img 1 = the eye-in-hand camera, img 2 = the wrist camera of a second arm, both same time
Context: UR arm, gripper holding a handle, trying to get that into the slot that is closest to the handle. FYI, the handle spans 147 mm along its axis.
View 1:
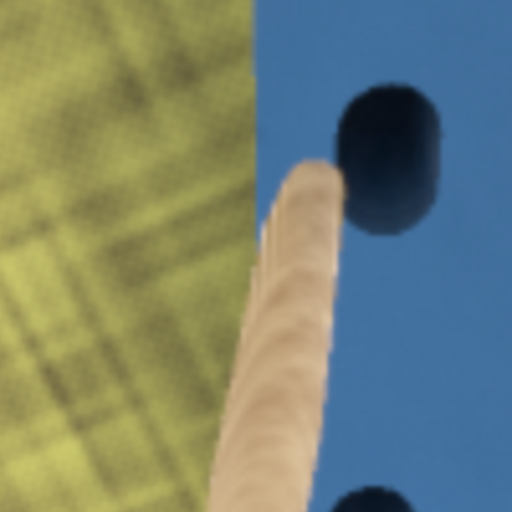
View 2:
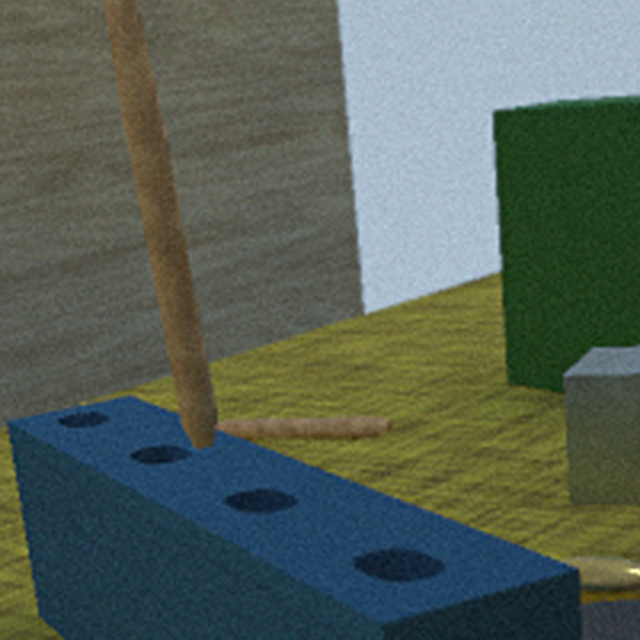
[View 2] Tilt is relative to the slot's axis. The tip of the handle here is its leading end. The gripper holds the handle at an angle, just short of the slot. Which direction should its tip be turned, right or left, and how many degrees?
Left, 4 degrees
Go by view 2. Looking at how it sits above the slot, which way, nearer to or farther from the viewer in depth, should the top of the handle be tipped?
Away from the viewer
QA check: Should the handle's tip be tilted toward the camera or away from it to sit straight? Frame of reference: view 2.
The tip should be tilted 2° toward the camera.
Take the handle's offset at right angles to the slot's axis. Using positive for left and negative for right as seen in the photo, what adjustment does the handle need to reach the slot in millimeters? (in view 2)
-8.4 mm
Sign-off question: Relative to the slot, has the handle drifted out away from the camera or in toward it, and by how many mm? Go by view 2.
In toward the camera, 3.0 mm
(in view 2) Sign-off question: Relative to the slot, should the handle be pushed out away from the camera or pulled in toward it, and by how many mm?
Out away from the camera, 3.0 mm
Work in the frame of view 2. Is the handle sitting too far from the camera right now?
No
